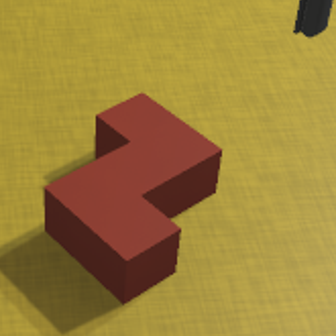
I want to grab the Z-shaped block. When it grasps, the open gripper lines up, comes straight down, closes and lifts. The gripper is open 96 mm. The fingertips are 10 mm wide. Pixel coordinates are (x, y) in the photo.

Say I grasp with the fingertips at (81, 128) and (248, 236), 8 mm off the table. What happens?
It's held firmly, and lifts cleanly.
